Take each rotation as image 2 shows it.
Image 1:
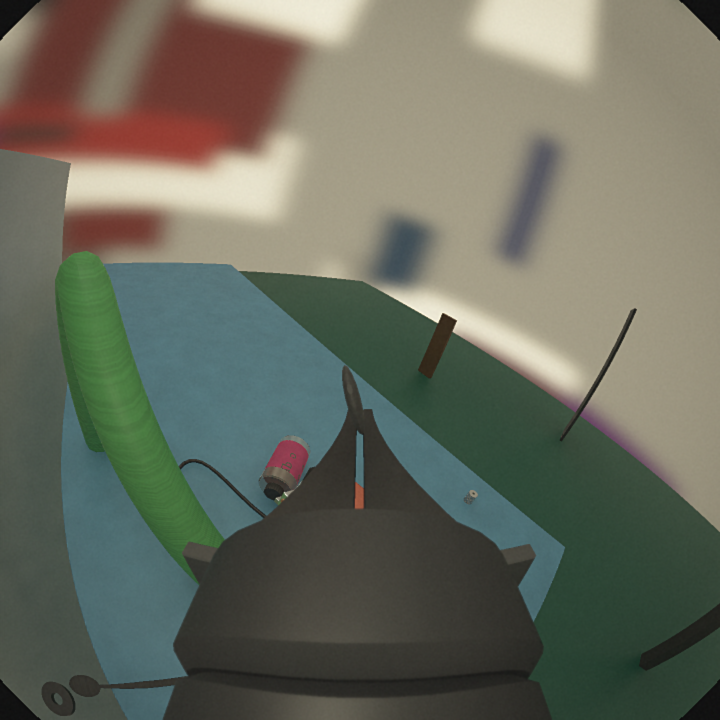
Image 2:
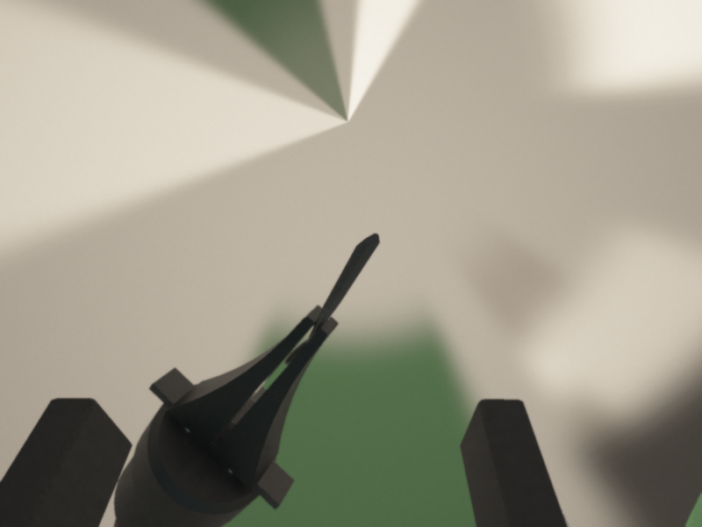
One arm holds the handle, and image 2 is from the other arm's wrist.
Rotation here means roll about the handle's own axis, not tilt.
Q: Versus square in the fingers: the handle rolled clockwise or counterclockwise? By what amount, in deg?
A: 14° clockwise

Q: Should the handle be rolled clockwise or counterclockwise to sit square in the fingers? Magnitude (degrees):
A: 14° counterclockwise
